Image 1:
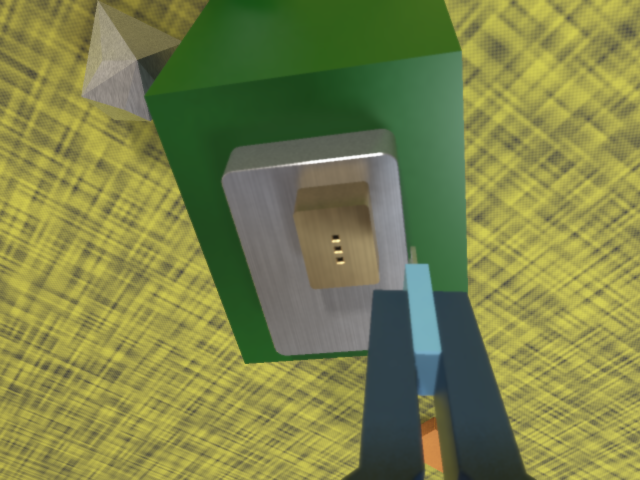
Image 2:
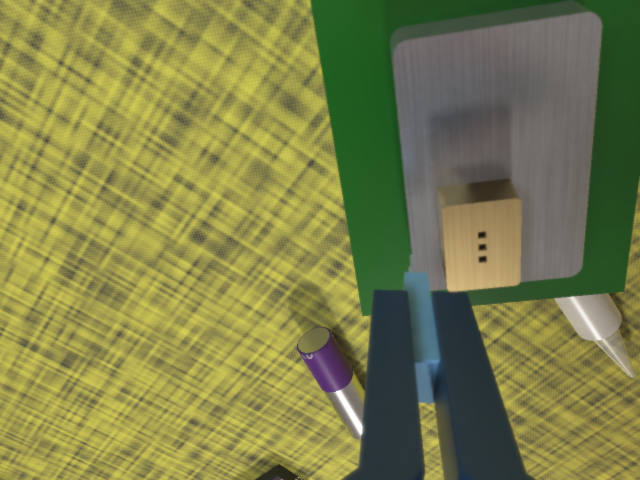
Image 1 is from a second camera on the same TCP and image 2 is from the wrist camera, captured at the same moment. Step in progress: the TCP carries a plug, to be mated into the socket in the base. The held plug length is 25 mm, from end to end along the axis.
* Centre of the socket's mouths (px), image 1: [337, 249]
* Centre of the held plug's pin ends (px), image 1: [411, 260]
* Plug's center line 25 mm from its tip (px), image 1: [424, 374]
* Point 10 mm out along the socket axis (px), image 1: [335, 288]
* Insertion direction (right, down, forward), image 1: [0.06, -0.62, 0.78]
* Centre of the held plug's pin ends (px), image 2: [410, 268]
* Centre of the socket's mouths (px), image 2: [482, 247]
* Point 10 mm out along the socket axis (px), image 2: [493, 281]
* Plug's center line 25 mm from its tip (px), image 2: [423, 382]
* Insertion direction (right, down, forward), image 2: [0.05, -0.54, 0.84]
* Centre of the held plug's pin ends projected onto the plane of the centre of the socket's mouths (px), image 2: [409, 253]
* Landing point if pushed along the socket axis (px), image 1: [410, 244]
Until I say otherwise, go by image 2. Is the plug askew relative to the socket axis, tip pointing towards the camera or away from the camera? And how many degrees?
Towards, 3°
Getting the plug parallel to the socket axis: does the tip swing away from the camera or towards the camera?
Away
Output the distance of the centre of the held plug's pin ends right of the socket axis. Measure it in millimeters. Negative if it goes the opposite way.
-12.5
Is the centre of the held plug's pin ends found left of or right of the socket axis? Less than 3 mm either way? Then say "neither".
Left
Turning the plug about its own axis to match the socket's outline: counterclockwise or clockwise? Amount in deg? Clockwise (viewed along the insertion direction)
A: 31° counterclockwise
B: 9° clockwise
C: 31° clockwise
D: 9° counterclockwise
D
